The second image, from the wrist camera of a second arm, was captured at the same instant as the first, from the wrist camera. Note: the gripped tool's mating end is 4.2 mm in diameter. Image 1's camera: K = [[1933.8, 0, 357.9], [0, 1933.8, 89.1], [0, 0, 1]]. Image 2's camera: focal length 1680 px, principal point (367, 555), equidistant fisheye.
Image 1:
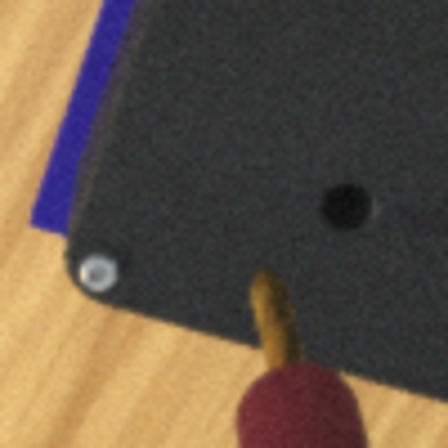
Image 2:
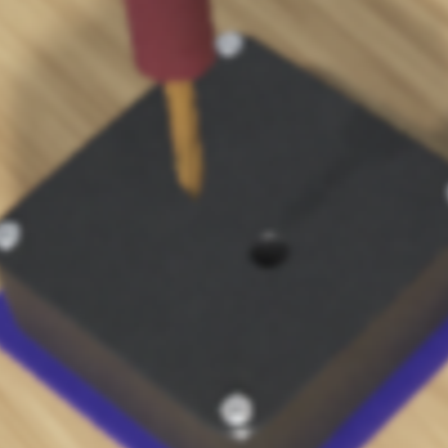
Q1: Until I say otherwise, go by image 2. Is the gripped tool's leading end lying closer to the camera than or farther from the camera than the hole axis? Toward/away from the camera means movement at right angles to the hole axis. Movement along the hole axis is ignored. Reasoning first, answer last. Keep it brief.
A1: Image 2: leading end at (195, 200), hole at (269, 251)
Image 1: leading end at (264, 267), hole at (348, 209)
Let g be the gap along the axis, d the offset away from image 2's camera, and s the offset to the right in image 2
s ≈ -11.3 mm
In image 2 it looks 10.3 mm out along the axis: 0.58 g + 0.81 d + 0.03 s = 10.3
In image 1 it looks 5.4 mm out along the axis: 0.44 g - 0.36 d + 0.82 s = 5.4
Solving: g = 27.8 mm, d = -6.8 mm
Answer: closer
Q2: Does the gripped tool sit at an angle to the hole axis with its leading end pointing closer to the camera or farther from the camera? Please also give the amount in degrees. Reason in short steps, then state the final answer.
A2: Leading end at (195, 200)
30 mm back along its center line: (177, 72)
If it were straight, that would be at (171, 83)
The difference has a component of 10.1 px farther from the camera
At about 4.78 px/mm, that's 10.1 / 4.78 = 2.1 mm
Its tail end leans asin(2.1 / 30) = 4° that way, so its leading end points closer to the camera
Answer: closer, 4 deg
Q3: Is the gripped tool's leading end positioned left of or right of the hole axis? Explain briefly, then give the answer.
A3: Leading end at (195, 200), hole at (269, 251)
Gap along the axis ≈ 27.7 mm
Pushed straight in, it lands at (213, 292)
Its miss has a component of 61.8 px left
Scale that way ≈ 5.49 px/mm
Offset = 61.8 / 5.49 = 11.3 mm
Answer: left
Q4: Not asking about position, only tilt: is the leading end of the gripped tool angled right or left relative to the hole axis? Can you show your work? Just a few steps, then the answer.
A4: Leading end at (195, 200)
30 mm back along its center line: (177, 72)
If it were straight, that would be at (171, 83)
The difference has a component of 7.0 px right
At about 6.53 px/mm, that's 7.0 / 6.53 = 1.1 mm
Its tail end leans asin(1.1 / 30) = 2° that way, so its leading end points left
Answer: left
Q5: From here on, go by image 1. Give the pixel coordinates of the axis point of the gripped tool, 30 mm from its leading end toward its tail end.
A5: (293, 397)
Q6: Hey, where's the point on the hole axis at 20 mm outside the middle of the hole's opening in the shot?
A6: (358, 279)
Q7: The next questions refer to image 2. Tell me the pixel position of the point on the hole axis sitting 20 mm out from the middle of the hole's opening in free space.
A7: (259, 184)
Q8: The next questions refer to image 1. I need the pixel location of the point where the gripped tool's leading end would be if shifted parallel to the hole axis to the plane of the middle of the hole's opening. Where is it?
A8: (259, 170)
